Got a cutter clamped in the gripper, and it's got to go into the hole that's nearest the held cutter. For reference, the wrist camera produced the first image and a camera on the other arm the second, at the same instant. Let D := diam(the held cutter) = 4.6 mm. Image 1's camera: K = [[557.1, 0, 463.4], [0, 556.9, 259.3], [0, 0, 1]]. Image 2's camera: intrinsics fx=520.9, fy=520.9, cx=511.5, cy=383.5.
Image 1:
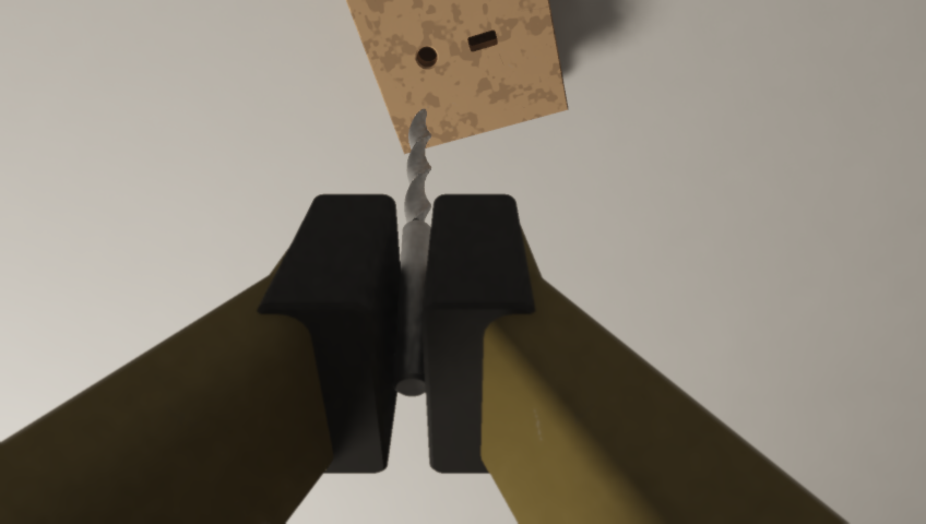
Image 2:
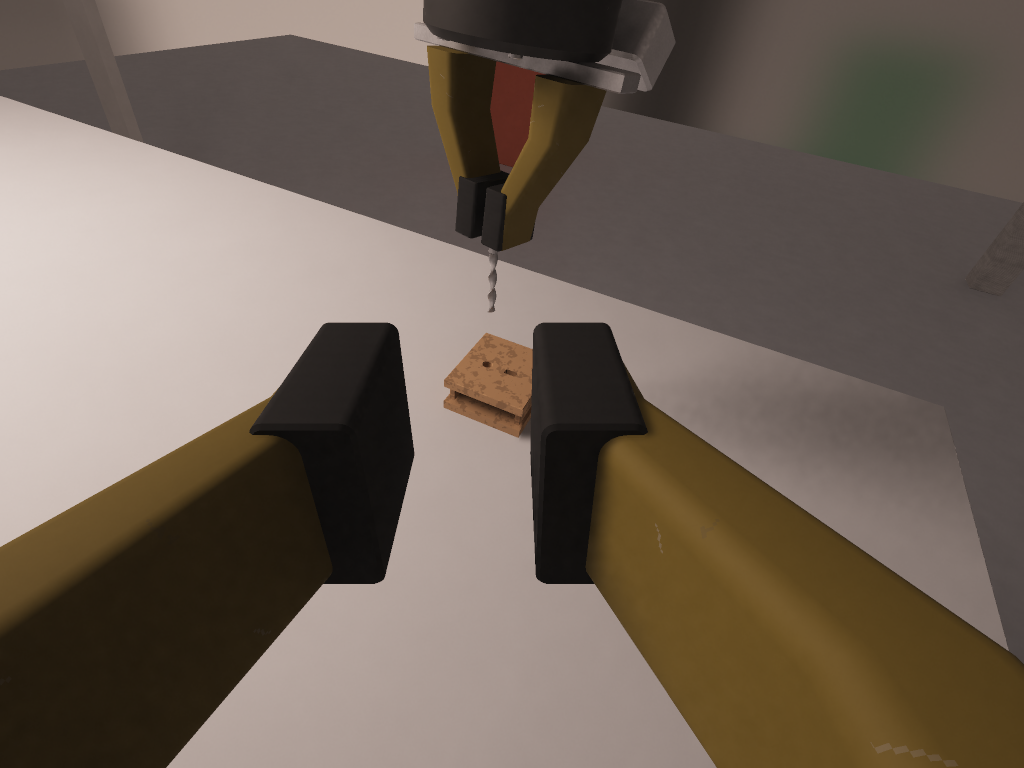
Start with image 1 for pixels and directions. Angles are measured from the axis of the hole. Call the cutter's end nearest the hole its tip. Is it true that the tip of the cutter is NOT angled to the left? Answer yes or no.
no
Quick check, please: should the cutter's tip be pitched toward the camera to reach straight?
No
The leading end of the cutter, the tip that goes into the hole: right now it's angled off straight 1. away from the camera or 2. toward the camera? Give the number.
2
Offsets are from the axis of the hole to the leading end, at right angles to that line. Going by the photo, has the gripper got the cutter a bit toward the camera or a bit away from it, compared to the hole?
A bit away from the camera, 1.1 mm.
